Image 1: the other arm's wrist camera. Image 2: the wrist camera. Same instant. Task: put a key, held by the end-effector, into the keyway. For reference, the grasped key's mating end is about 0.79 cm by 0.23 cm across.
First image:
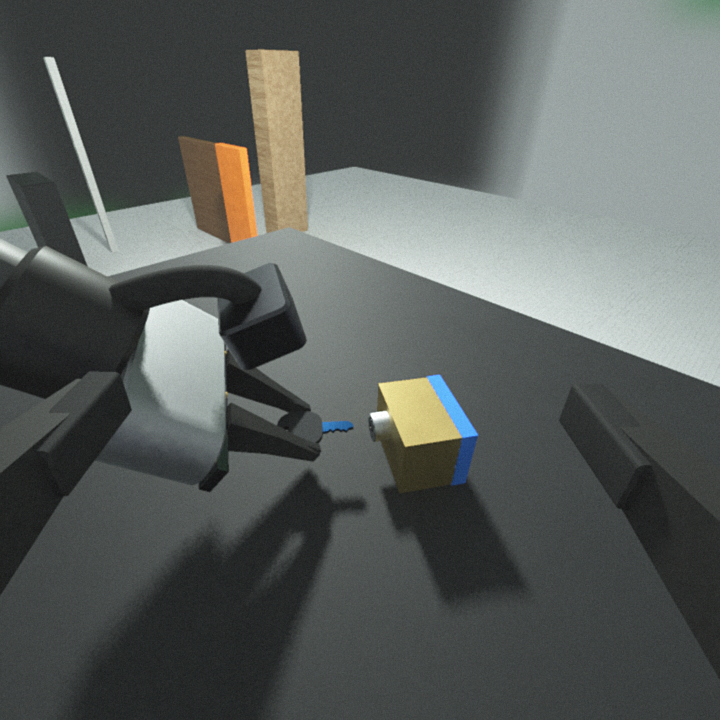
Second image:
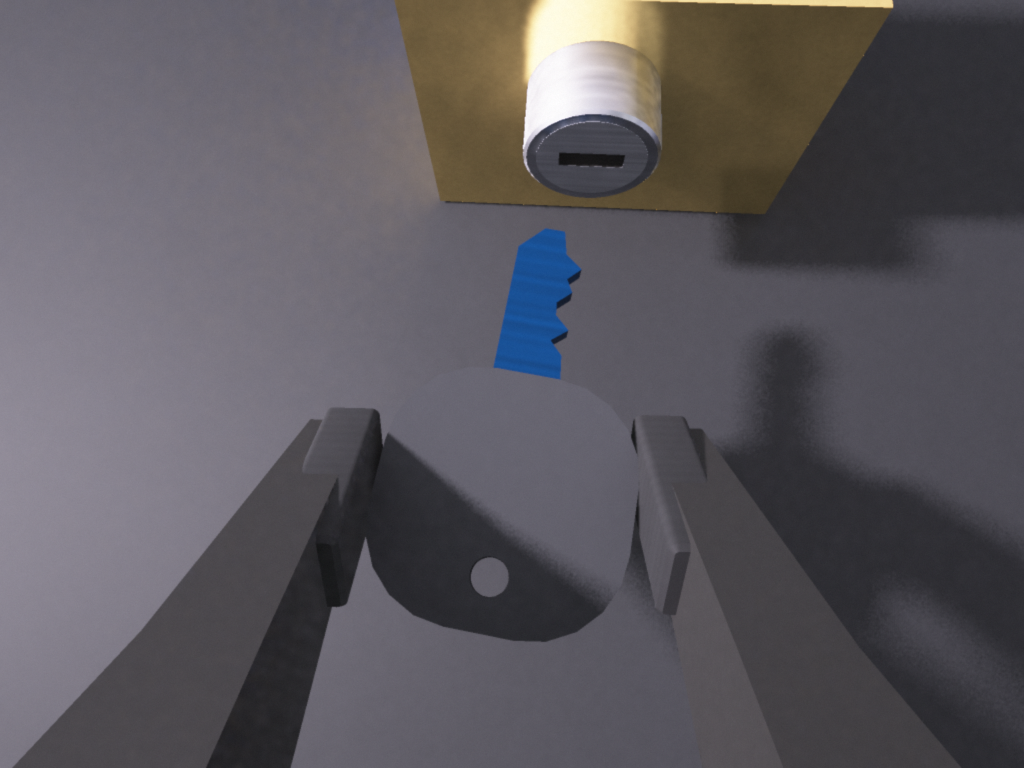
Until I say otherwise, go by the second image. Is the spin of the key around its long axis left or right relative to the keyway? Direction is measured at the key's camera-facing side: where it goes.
right
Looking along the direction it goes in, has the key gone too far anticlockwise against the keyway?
No
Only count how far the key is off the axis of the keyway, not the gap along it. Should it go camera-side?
Yes.
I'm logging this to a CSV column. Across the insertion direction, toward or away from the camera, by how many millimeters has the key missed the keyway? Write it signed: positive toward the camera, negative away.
-0.7
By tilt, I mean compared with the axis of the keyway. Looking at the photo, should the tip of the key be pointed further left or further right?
It should be pointed further left.
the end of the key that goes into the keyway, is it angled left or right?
right
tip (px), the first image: (353, 426)
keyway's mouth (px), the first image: (371, 427)
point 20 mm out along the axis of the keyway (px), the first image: (338, 432)
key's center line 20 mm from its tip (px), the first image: (320, 428)
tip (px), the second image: (554, 234)
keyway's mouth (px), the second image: (591, 159)
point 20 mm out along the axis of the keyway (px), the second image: (586, 305)
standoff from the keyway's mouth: 10.3 mm
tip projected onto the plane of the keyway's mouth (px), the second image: (558, 162)
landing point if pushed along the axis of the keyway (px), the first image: (369, 424)
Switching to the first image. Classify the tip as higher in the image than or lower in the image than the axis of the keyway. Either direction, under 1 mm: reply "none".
higher
